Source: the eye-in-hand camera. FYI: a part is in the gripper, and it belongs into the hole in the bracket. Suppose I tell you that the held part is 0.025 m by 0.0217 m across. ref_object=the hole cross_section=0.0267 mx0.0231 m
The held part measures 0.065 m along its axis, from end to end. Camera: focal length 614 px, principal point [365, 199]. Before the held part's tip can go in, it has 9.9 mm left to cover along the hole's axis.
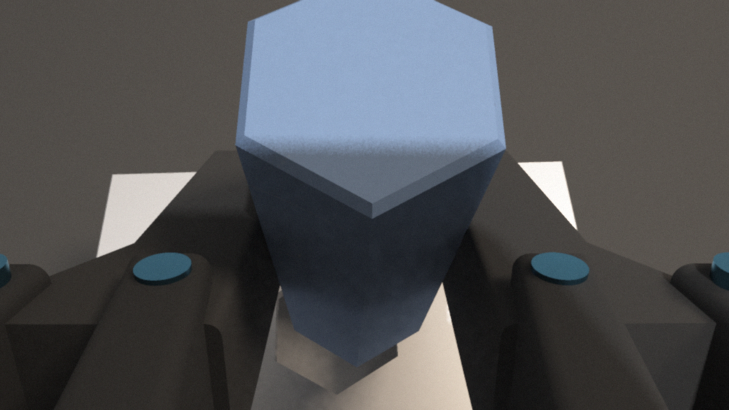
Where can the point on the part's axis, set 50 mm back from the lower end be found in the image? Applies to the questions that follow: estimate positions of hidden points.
[365, 164]
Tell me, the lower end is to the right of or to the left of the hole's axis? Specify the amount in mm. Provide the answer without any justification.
right, 4.3 mm
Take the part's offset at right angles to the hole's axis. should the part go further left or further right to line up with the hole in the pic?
further left
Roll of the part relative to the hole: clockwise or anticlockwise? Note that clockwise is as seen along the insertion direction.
clockwise
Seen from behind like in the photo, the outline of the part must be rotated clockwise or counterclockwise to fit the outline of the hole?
counterclockwise
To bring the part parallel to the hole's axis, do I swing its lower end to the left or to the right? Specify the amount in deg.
right, 1°
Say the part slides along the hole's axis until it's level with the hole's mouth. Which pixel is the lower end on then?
[357, 314]
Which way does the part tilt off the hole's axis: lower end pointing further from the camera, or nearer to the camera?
further
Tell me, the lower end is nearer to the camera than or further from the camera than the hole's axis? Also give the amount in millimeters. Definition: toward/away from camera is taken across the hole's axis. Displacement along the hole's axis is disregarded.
further, 1.4 mm
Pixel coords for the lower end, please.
[357, 296]
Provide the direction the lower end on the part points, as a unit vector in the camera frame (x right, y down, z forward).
[-0.03, 0.42, 0.91]
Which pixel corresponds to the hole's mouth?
[335, 323]
